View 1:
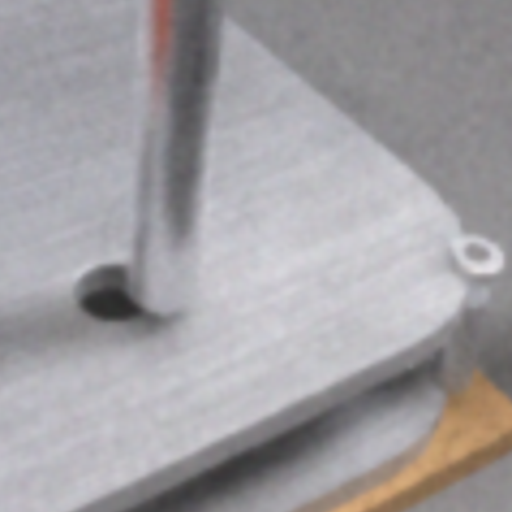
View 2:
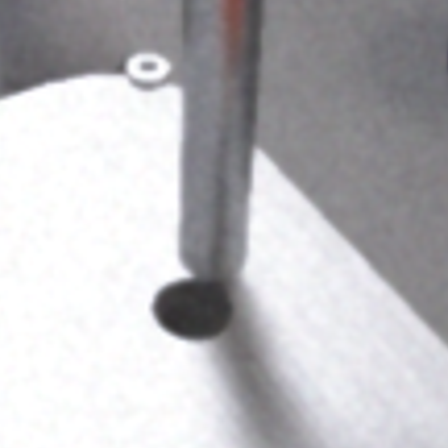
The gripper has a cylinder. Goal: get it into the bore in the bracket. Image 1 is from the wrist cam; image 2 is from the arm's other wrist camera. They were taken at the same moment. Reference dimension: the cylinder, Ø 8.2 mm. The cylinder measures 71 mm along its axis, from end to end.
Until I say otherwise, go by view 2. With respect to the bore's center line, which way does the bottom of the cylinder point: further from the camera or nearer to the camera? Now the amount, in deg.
0°
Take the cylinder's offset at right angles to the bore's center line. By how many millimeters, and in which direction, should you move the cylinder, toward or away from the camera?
5.5 mm toward the camera
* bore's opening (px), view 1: [113, 290]
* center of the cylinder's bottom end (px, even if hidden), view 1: [163, 289]
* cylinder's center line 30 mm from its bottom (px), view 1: [178, 67]
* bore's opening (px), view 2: [191, 308]
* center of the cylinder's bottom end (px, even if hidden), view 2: [211, 257]
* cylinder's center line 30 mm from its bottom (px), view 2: [221, 49]
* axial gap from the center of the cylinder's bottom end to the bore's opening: 0.0027 m
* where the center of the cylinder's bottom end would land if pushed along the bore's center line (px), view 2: [211, 273]
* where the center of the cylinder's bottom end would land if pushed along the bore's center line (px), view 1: [162, 307]
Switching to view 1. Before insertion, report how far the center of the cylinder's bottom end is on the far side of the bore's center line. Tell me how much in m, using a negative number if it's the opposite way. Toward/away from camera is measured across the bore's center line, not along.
-0.0019
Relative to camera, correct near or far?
Far
